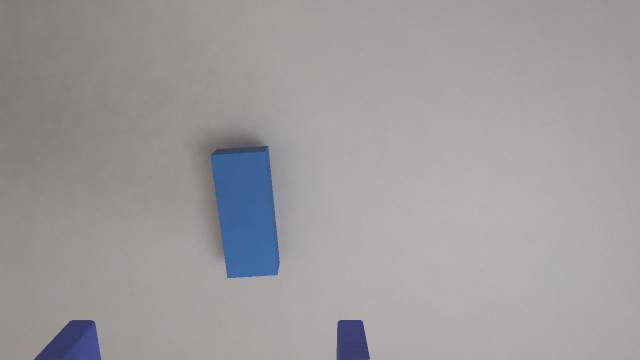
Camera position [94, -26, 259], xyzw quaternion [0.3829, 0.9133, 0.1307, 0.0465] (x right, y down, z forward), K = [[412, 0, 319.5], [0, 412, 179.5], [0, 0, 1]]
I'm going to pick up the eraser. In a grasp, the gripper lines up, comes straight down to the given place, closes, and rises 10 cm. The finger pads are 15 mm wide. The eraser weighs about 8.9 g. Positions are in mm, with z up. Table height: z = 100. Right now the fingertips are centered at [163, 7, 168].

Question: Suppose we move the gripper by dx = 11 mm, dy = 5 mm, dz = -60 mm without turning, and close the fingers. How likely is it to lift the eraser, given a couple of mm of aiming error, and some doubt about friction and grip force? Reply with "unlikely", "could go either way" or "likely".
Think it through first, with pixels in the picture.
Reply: Open fingertips: [167, 274] and [317, 274]
Their height above the table: 8 mm
Way in: clear.
The fingers overlap it by 3 mm from their tips.
Width at the pads: 19 mm
Once gripped, the pads press on it head-on.
Weight: about 8.9 g
Center of mass: [247, 212], 23 mm horizontally from the middle of where it's gripped
The pads can hold that.
Answer: likely
